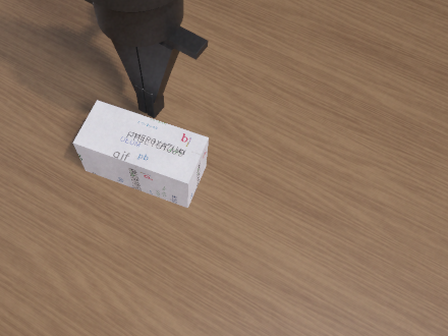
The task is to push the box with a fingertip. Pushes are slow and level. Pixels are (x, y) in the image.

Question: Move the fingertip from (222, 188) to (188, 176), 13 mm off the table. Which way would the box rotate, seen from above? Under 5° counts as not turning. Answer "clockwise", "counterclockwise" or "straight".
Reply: straight
